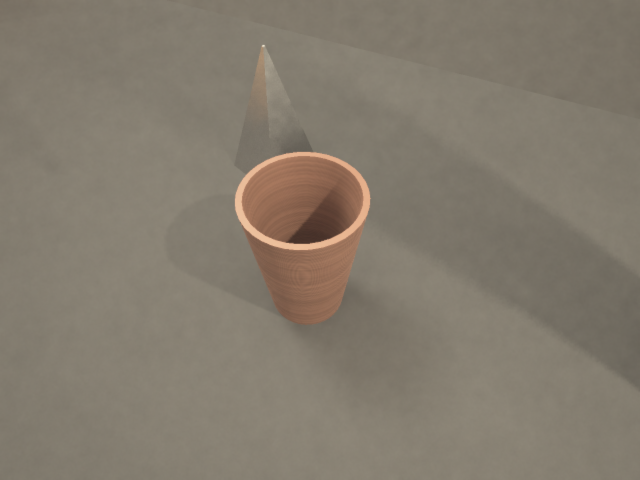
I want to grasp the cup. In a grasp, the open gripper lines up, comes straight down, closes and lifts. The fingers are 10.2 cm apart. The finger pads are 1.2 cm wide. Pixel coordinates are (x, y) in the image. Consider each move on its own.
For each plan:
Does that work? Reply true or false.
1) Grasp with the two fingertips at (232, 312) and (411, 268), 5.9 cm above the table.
false
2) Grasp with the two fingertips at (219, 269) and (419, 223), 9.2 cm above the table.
false
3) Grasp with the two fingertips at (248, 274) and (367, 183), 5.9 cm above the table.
true
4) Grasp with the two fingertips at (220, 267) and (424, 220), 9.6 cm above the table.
false
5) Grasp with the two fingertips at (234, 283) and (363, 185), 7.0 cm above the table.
true
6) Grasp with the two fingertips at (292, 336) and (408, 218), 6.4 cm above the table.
false
